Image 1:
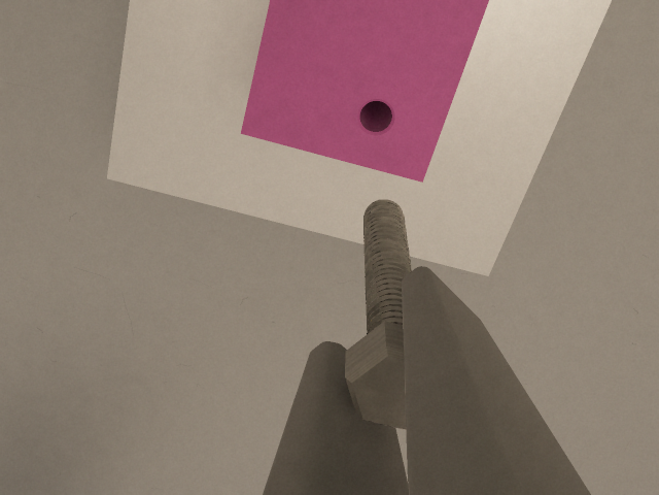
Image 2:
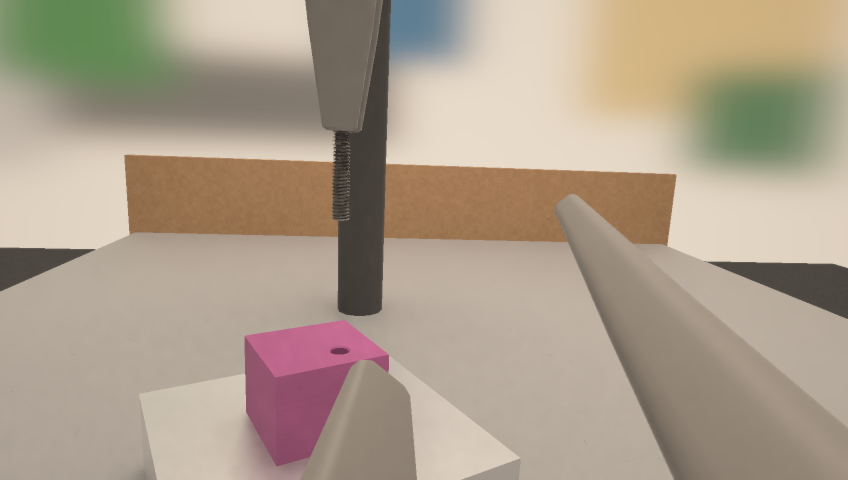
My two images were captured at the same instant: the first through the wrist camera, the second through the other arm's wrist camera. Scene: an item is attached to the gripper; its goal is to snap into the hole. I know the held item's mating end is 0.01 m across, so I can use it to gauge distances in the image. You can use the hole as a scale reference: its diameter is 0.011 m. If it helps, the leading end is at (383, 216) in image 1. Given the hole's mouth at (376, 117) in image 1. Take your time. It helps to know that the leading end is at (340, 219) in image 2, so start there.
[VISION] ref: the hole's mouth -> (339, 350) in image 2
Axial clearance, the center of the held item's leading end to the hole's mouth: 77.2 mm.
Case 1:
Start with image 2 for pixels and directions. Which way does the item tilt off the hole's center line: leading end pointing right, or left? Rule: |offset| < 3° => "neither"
neither
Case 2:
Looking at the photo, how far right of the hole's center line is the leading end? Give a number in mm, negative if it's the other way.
0
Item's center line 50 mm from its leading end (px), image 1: (393, 338)
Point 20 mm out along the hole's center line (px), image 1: (377, 137)
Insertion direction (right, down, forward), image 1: [0.03, -0.48, 0.88]
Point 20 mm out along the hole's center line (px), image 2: (340, 317)
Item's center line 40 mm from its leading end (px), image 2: (341, 146)
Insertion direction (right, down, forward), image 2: [-0.04, 0.98, 0.20]
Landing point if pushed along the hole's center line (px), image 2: (339, 350)
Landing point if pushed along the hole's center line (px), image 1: (375, 116)
